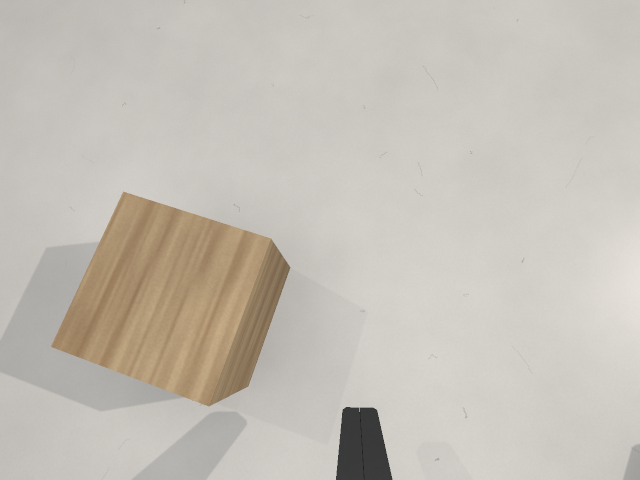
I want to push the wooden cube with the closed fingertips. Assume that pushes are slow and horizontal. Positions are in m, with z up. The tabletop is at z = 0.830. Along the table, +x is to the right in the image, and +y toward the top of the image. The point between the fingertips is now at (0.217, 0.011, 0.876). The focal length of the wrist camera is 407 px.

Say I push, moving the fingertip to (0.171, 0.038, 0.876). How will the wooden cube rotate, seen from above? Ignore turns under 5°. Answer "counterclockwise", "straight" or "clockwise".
straight

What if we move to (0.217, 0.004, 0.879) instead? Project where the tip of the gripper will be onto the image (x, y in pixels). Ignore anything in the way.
(363, 436)

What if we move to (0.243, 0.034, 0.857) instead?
(427, 337)

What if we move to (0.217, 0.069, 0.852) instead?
(353, 246)
